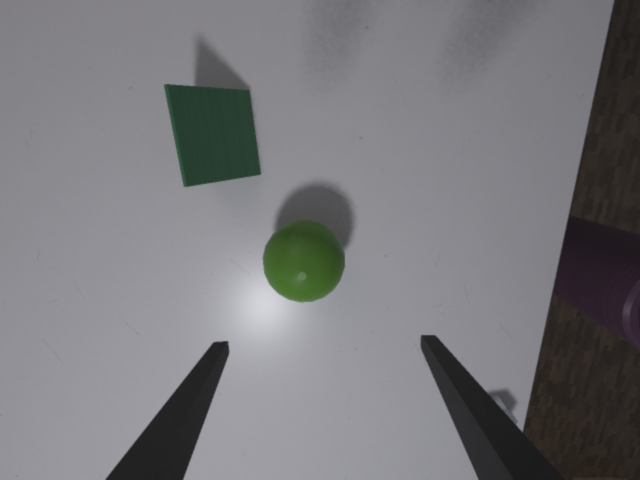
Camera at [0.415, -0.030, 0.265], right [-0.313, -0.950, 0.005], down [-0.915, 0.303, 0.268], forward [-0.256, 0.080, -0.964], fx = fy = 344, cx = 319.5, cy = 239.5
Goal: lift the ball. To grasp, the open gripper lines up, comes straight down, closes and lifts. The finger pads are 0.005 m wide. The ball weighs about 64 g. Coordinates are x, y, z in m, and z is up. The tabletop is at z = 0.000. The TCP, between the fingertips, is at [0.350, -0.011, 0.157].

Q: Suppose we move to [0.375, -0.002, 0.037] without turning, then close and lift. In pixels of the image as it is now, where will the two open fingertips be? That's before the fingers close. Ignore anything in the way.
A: [248, 218] and [348, 215]

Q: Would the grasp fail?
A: Yes

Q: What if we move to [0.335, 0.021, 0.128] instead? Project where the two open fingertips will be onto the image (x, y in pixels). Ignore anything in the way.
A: [193, 358] and [342, 353]

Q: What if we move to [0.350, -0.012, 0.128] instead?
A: [247, 308] and [403, 303]

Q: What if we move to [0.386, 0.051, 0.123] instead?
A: [85, 272] and [240, 268]

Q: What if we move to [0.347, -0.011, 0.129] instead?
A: [248, 316] and [403, 311]

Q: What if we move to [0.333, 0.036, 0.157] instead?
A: [130, 419] and [310, 413]

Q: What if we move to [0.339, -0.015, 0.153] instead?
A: [253, 361] and [435, 356]

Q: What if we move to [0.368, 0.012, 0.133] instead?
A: [175, 293] and [340, 288]

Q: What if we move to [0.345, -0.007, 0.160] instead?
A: [223, 366] and [417, 360]
